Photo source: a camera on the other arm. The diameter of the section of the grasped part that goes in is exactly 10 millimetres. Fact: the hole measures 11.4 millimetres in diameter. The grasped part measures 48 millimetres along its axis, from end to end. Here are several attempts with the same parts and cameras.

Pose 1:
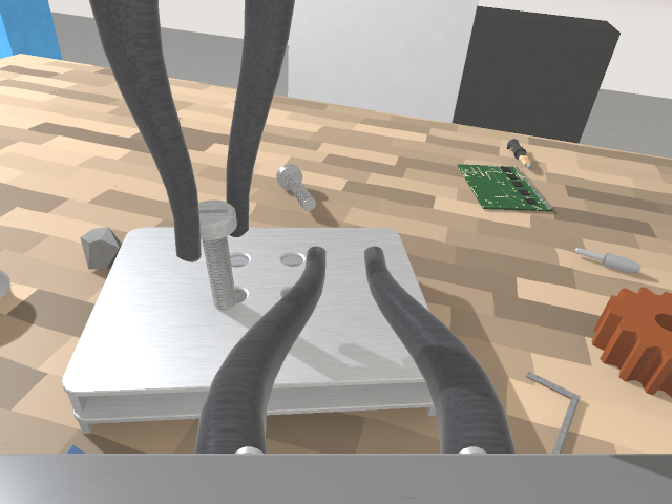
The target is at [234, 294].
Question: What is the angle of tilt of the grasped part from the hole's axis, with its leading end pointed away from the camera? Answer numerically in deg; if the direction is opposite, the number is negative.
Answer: 1.9

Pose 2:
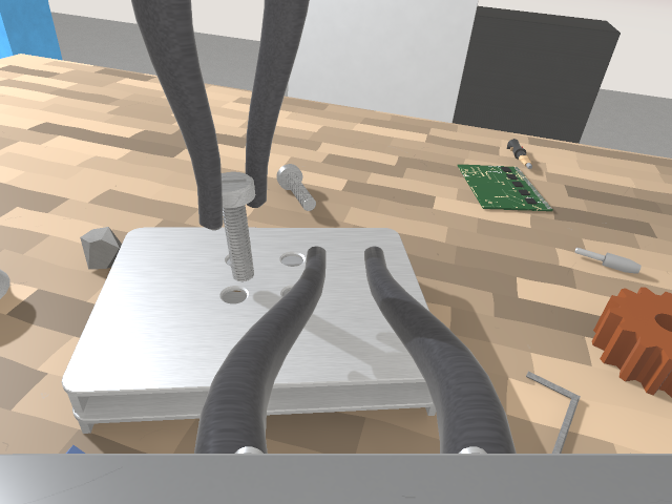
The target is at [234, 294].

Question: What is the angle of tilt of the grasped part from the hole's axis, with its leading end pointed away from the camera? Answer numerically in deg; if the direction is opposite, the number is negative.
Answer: 0.2

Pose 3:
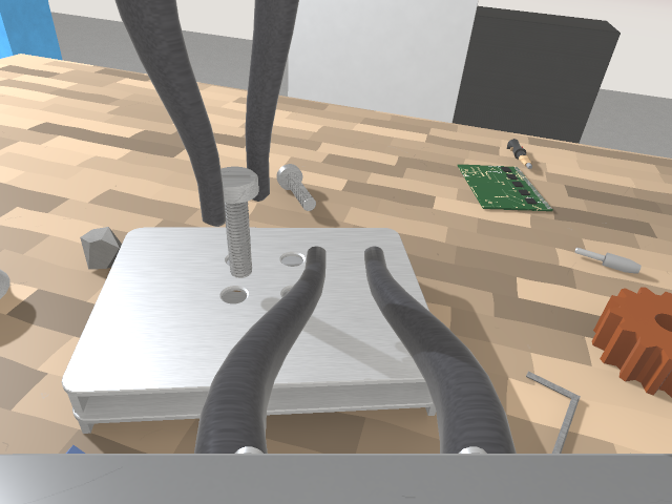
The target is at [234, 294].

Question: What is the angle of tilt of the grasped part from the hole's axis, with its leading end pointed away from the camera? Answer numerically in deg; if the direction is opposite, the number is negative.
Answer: 1.2

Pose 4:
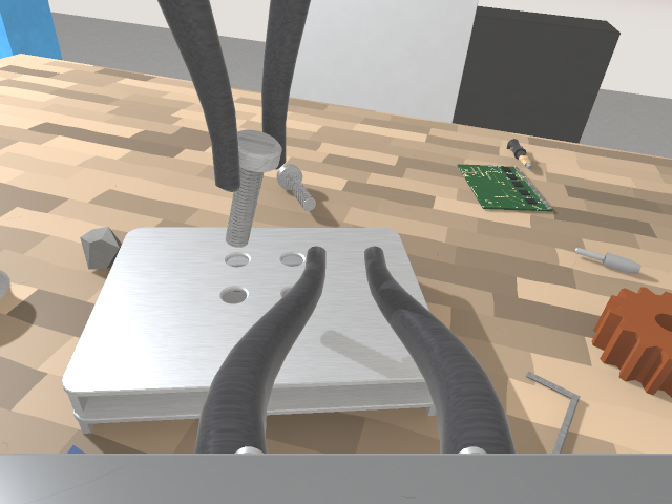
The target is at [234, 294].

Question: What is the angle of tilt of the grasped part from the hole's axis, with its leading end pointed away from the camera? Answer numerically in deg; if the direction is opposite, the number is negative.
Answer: 7.5

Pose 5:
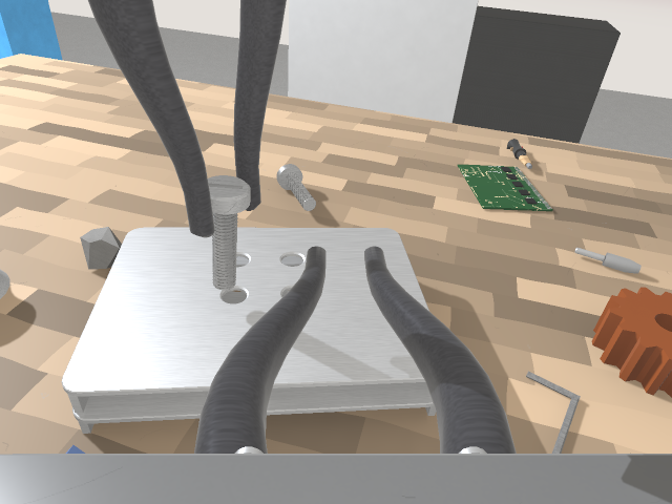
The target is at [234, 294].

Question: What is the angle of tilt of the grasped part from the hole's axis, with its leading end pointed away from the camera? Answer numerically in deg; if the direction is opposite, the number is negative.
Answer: 1.8

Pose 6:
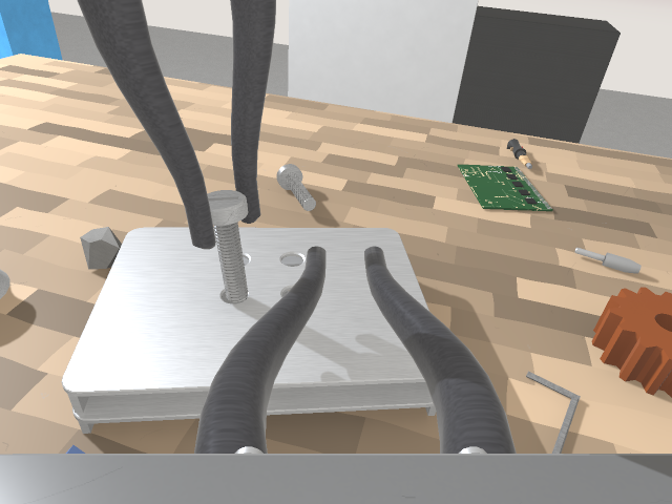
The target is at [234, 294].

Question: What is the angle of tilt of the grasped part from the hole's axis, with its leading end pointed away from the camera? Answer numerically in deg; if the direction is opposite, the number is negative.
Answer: -3.9

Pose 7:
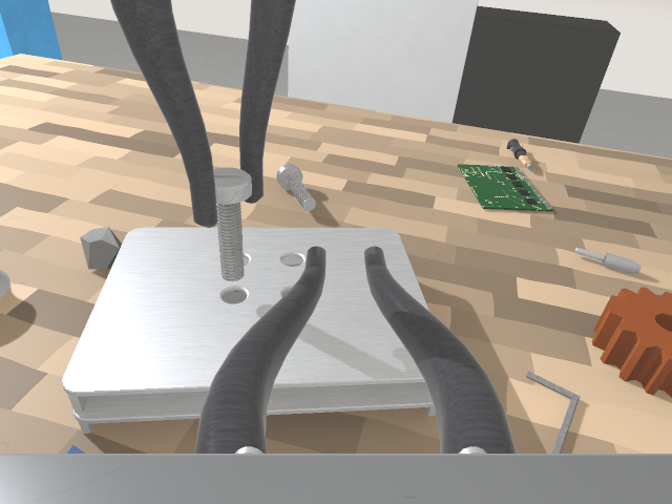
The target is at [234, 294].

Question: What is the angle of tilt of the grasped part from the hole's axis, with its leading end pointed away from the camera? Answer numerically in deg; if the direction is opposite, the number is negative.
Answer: 0.0

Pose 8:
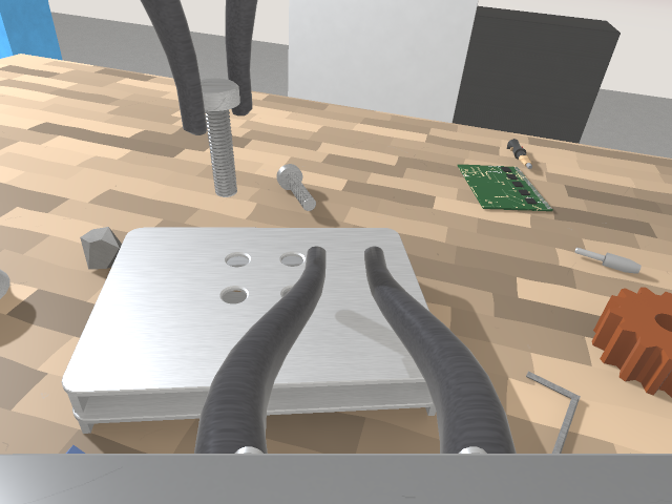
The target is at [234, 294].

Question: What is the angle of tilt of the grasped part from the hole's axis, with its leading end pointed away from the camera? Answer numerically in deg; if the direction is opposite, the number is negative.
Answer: 2.3
